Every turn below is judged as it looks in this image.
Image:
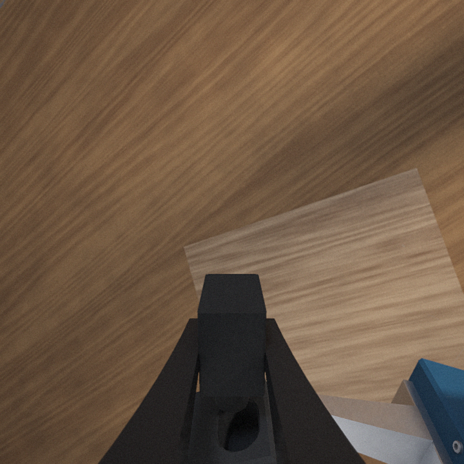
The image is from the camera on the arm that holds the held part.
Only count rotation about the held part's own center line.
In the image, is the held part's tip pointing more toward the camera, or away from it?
away
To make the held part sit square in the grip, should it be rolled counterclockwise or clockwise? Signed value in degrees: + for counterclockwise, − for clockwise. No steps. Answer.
0.0
